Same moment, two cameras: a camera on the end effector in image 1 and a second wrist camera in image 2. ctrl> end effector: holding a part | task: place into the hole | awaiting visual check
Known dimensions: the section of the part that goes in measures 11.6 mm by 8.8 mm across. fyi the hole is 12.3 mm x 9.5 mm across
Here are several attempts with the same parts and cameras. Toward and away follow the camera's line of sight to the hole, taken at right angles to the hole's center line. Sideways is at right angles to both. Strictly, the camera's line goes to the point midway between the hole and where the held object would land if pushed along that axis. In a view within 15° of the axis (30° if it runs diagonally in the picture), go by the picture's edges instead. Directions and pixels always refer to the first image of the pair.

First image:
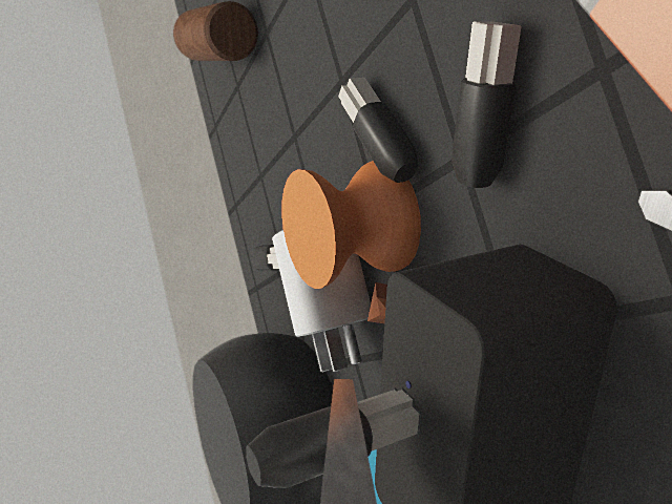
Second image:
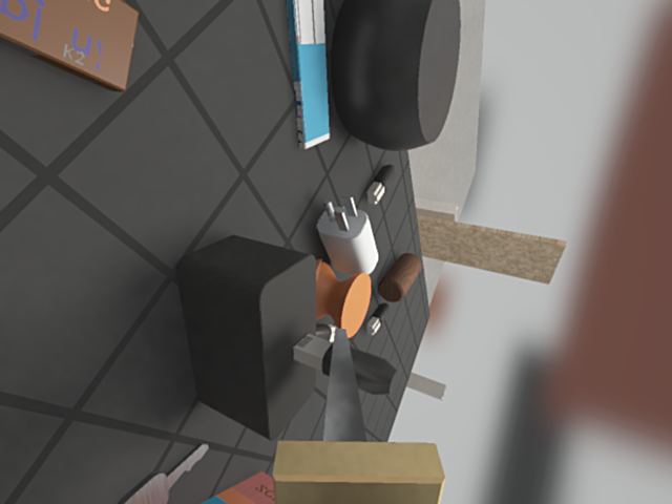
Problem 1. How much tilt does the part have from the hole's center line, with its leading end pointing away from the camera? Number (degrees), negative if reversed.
0

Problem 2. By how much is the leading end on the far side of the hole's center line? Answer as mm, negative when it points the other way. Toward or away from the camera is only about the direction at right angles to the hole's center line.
0.0

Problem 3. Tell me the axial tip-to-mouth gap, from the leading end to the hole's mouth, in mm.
0.1 mm

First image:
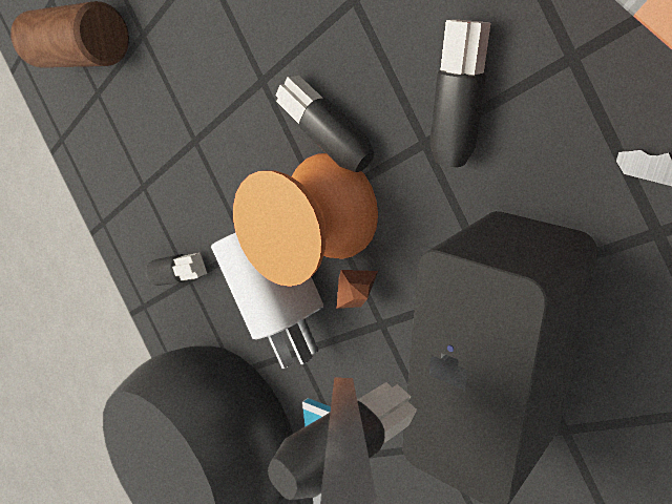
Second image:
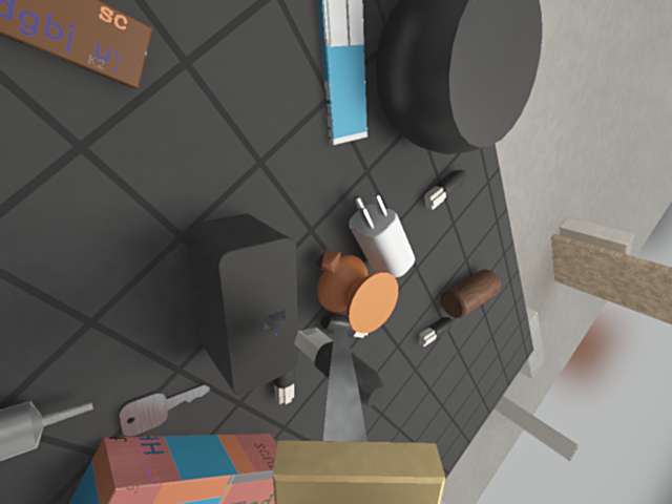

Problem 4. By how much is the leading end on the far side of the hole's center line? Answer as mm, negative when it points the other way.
3.2

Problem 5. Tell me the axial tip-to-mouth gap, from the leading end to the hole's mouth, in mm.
20.9 mm

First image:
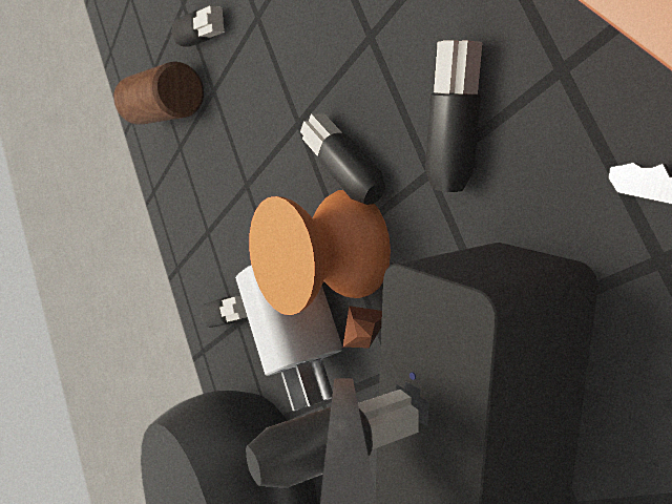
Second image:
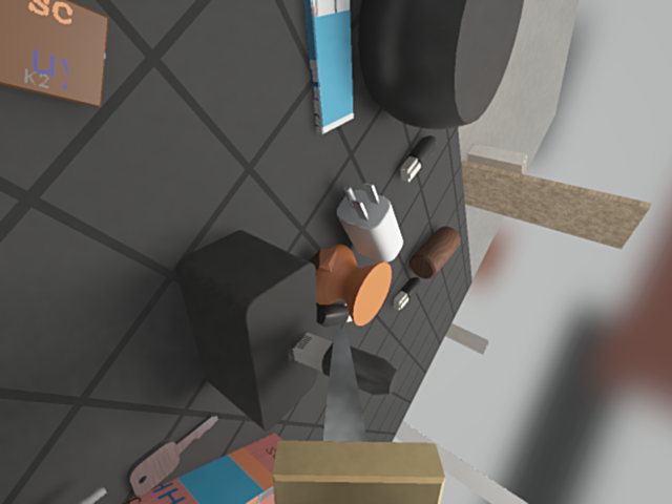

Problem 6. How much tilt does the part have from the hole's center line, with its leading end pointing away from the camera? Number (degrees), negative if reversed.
-10

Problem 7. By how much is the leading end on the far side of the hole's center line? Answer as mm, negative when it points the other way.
1.5

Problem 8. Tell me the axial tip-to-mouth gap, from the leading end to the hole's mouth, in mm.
1.3 mm

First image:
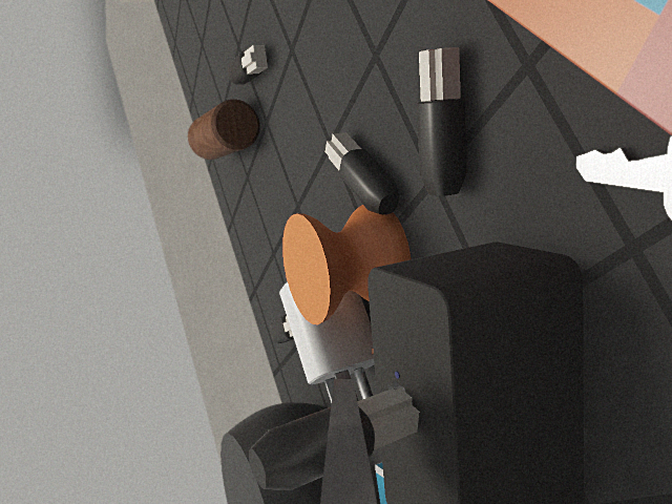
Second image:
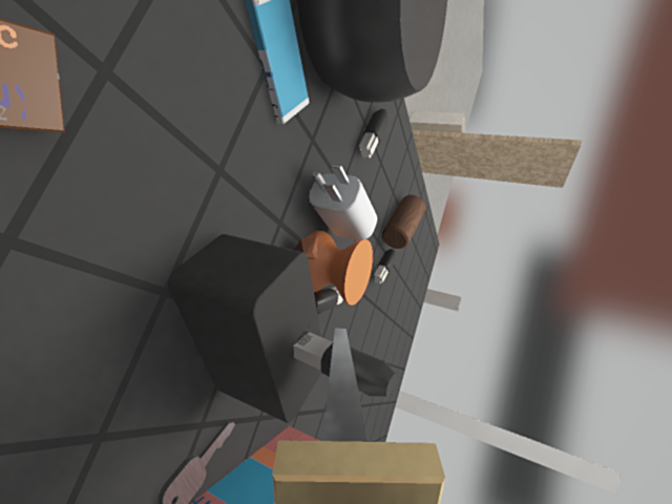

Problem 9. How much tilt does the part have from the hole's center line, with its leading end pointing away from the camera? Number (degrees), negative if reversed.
4

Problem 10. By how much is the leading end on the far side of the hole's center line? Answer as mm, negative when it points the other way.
-3.6

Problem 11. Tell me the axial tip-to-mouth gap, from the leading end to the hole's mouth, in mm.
0.8 mm

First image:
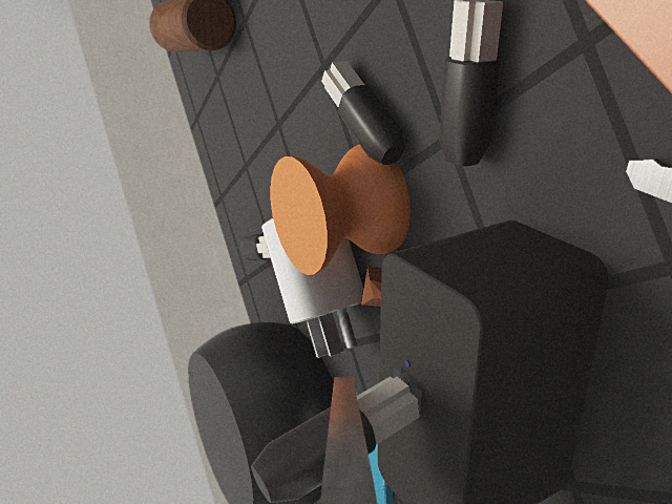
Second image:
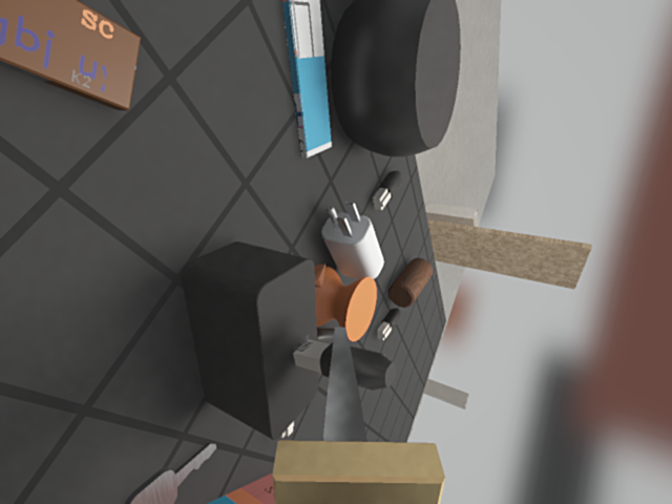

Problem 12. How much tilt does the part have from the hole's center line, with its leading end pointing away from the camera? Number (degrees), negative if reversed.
-6

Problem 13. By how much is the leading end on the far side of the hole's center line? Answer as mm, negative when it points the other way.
-1.7

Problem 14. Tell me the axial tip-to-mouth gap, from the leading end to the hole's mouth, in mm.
2.2 mm
